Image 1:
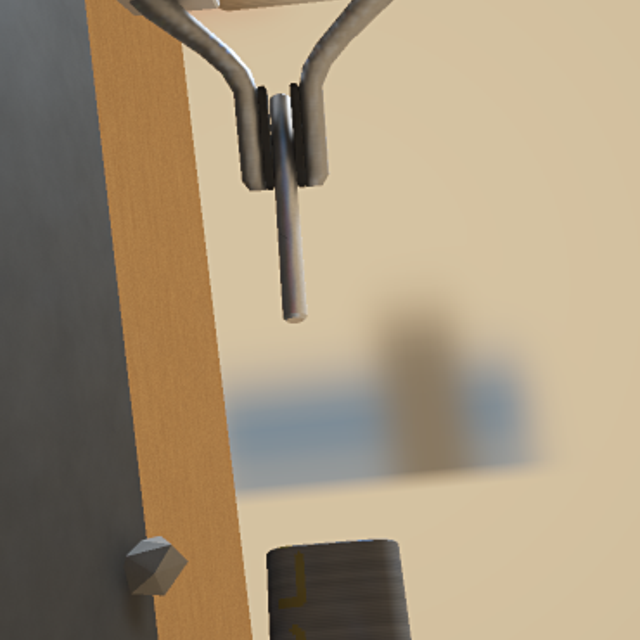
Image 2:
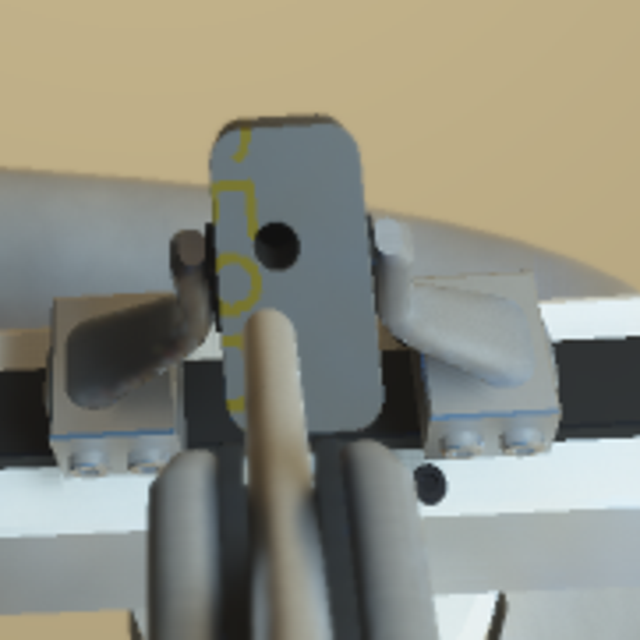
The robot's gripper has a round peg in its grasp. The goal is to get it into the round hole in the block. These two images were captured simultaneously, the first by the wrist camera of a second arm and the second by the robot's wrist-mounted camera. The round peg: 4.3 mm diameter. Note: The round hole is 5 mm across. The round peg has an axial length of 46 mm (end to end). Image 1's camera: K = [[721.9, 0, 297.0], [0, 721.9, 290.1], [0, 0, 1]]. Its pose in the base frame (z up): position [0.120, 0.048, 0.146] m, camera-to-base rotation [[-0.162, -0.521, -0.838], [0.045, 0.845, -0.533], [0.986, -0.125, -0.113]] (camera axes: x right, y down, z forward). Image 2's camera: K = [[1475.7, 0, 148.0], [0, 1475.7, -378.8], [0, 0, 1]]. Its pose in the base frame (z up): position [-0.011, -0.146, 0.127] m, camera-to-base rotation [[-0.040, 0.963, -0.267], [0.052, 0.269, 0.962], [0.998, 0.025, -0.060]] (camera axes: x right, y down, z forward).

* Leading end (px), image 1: (295, 320)
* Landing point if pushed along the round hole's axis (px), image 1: (313, 572)
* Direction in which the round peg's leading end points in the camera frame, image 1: [0.07, 0.93, -0.37]
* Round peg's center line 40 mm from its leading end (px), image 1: (281, 125)
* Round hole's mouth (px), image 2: (276, 246)
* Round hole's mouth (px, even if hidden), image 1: (322, 573)
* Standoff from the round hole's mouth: 4.13 cm
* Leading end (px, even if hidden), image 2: (268, 333)
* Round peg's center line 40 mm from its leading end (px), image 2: (291, 621)
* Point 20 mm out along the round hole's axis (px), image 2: (278, 275)
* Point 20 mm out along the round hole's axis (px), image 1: (312, 440)
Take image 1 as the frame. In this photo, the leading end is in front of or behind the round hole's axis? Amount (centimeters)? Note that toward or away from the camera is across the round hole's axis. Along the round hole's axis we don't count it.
In front, 0.12 cm
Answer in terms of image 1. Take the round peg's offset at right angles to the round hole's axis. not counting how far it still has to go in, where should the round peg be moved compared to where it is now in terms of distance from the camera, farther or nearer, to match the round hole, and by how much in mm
farther, 1.2 mm
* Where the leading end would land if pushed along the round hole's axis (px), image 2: (265, 259)
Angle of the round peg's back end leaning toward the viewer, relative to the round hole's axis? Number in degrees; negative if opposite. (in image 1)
+11
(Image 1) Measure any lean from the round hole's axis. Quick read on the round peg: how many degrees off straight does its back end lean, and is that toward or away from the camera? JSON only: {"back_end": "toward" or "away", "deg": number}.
{"back_end": "toward", "deg": 11}
